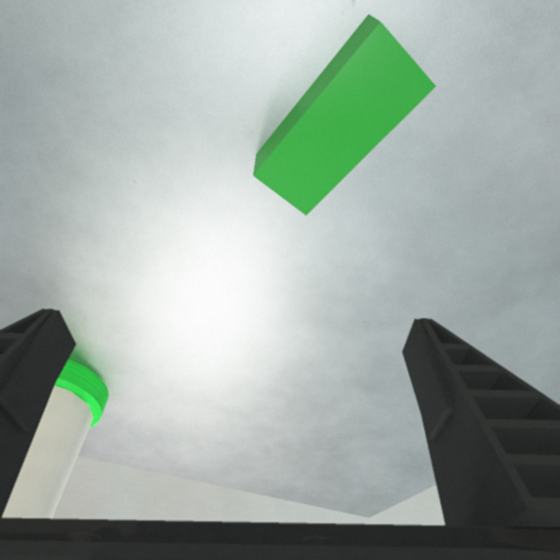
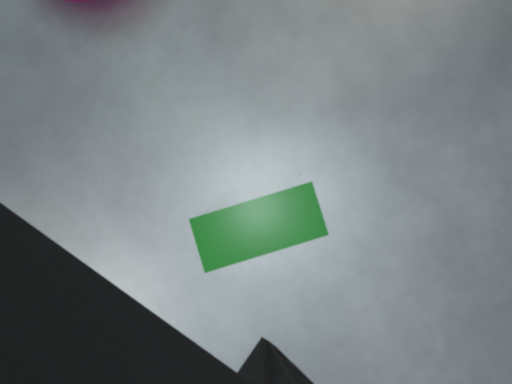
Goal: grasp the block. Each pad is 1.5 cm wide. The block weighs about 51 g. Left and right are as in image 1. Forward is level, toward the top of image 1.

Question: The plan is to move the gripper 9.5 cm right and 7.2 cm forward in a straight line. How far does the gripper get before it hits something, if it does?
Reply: All the way
